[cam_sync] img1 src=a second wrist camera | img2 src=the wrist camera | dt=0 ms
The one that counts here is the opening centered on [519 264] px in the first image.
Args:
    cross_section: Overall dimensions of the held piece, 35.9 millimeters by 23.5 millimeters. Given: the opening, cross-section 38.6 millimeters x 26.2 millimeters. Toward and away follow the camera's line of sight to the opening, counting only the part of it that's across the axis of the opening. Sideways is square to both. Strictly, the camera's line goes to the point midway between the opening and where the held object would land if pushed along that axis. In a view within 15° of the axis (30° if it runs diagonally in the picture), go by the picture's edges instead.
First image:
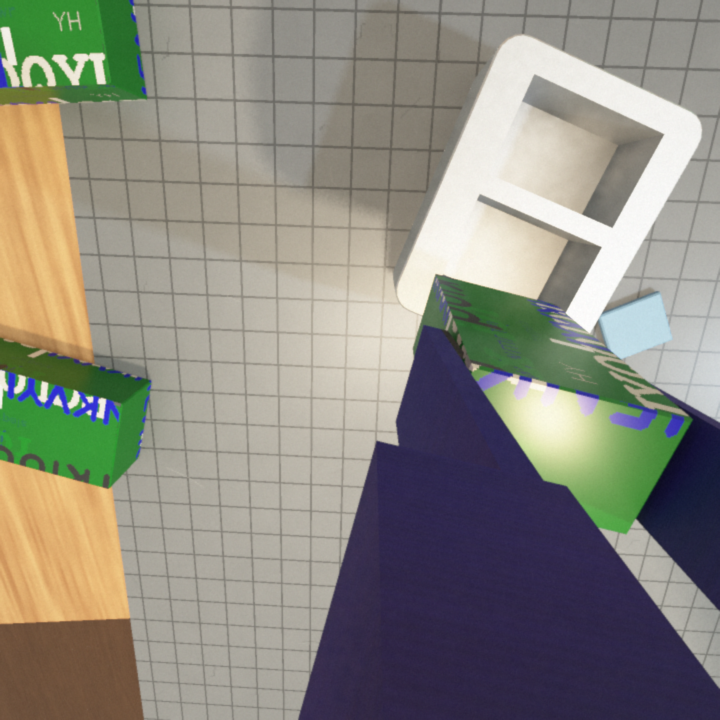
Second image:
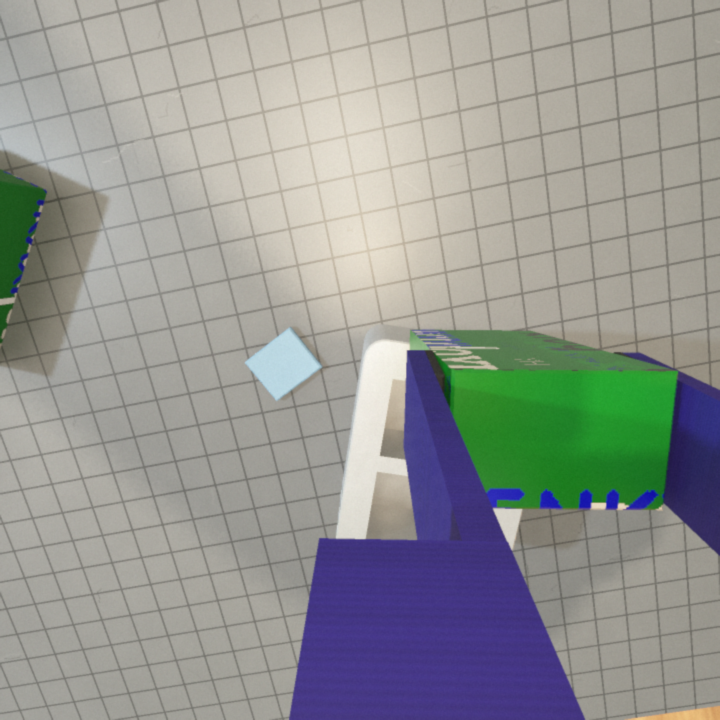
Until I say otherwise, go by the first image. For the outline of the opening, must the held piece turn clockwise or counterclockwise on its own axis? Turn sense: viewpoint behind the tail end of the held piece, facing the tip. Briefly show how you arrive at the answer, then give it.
Across its tip, its midline runs from (469, 360) to (494, 290)
Matched to the opening, that would run from (464, 358) to (500, 291)
So it's rolled about 8° counterclockwise
Final answer: clockwise
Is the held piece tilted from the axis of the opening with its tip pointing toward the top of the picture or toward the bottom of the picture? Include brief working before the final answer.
Tip at (482, 326)
50 mm back along its center line: (524, 401)
If it were straight, that would be at (532, 387)
The difference has a component of 14.7 px toward the bottom of the picture
At about 4.68 px/mm, that's 14.7 / 4.68 = 3.1 mm
Its tail end leans asin(3.1 / 50) = 4° that way, so its tip points toward the top of the picture
Final answer: up
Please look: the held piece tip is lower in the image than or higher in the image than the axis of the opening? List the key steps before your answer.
Tip at (482, 326), opening at (519, 264)
Gap along the axis ≈ 2.7 mm
Pushed straight in, it lands at (480, 324)
Its miss has a component of 60.6 px toward the bottom of the picture
Scale that way ≈ 3.37 px/mm
Offset = 60.6 / 3.37 = 18.0 mm
Final answer: lower
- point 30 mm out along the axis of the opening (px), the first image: (555, 279)
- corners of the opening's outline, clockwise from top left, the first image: (479, 193), (602, 246), (557, 329), (439, 280)
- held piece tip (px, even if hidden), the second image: (468, 368)
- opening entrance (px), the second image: (445, 426)
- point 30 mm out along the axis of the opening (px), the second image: (464, 468)
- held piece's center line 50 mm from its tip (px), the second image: (521, 410)
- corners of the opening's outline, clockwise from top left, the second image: (392, 378), (514, 396), (496, 473), (379, 456)
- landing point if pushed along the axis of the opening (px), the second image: (466, 366)
